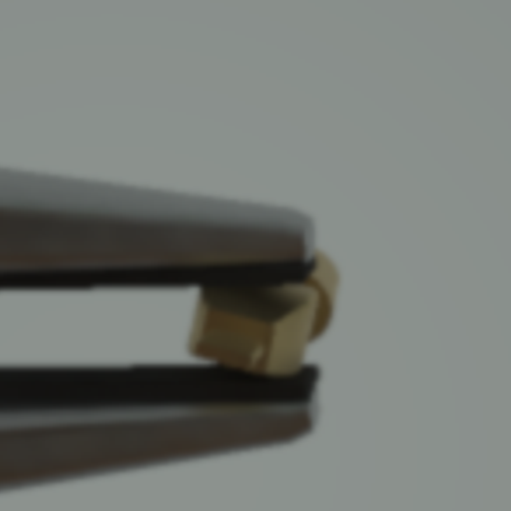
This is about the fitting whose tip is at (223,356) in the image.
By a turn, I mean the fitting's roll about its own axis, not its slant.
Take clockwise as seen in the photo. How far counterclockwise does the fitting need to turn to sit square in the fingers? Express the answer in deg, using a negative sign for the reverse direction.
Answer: 15
